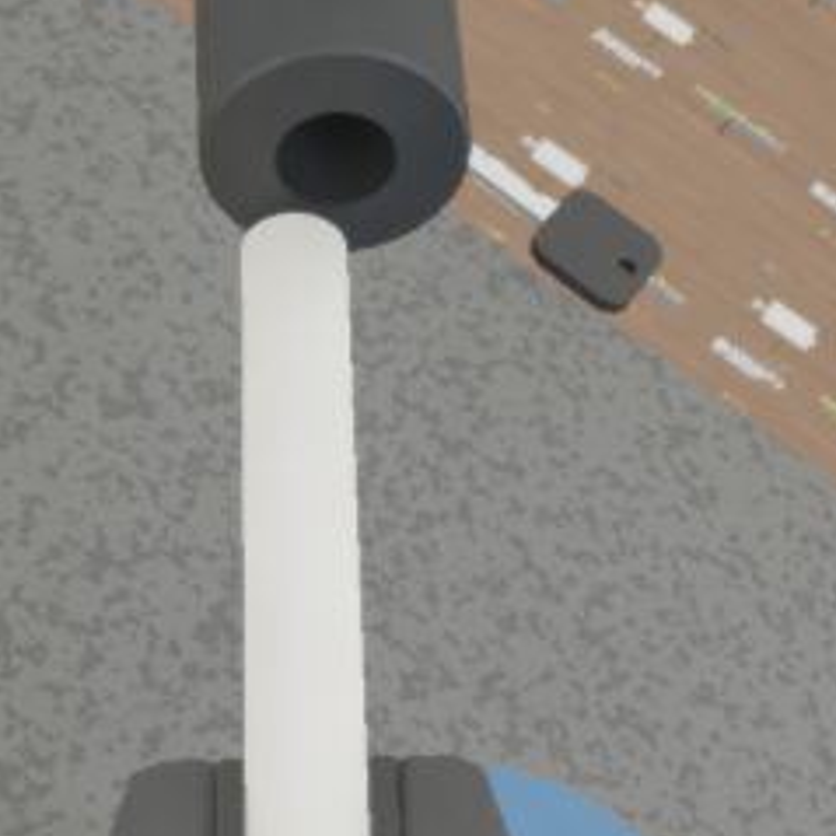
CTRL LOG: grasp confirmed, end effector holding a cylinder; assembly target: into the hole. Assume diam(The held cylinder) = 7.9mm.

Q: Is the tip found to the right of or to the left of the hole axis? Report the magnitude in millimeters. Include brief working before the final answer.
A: Tip at (293, 244), hole at (335, 160)
Gap along the axis ≈ 0.2 mm
Pushed straight in, it lands at (293, 242)
Its miss has a component of 47.2 px to the left
Scale that way ≈ 13.51 px/mm
Offset = 47.2 / 13.51 = 3.5 mm
So: 3.5 mm left

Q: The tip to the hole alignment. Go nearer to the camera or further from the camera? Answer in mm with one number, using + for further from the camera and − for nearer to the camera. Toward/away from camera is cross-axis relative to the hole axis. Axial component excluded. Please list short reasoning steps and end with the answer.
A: Tip at (293, 244), hole at (335, 160)
Gap along the axis ≈ 0.2 mm
Pushed straight in, it lands at (293, 242)
Its miss has a component of 80.0 px further from the camera
Scale that way ≈ 9.91 px/mm
Offset = 80.0 / 9.91 = 8.1 mm
So: -8.1

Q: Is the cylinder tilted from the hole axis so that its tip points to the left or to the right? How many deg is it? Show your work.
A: Tip at (293, 244)
30 mm back along its center line: (301, 580)
If it were straight, that would be at (312, 579)
The difference has a component of 11.1 px to the left
At about 14.52 px/mm, that's 11.1 / 14.52 = 0.8 mm
Its tail end leans asin(0.8 / 30) = 2° that way, so its tip points to the right
So: 2° right

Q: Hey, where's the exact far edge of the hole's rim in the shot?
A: (338, 205)

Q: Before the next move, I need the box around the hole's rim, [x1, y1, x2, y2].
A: [274, 112, 397, 205]

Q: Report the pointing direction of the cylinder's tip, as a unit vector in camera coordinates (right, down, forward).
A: [-0.03, -0.91, 0.42]

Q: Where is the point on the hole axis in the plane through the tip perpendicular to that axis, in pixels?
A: (336, 162)

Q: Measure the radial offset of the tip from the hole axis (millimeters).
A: 8.8
